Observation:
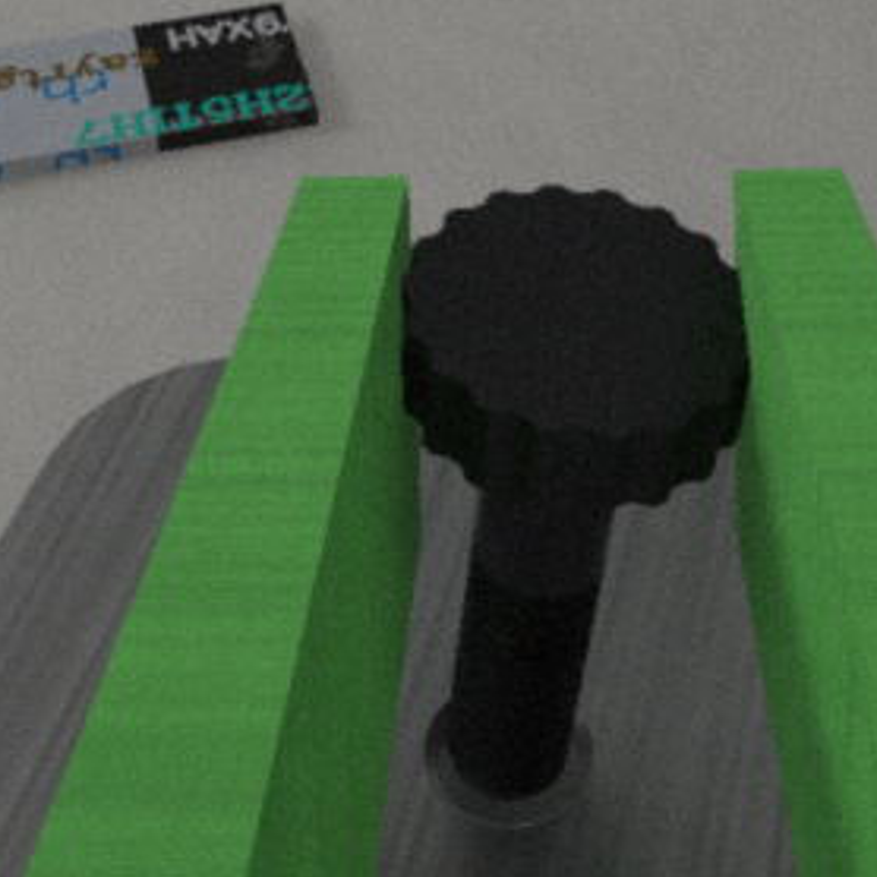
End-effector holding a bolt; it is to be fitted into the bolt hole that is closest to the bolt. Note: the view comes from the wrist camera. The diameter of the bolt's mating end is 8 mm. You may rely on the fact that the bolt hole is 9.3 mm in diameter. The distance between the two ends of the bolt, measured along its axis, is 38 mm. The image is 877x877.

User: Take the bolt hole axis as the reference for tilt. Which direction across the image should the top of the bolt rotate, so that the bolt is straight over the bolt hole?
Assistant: Left
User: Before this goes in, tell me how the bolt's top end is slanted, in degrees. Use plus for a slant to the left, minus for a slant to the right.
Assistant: -6°
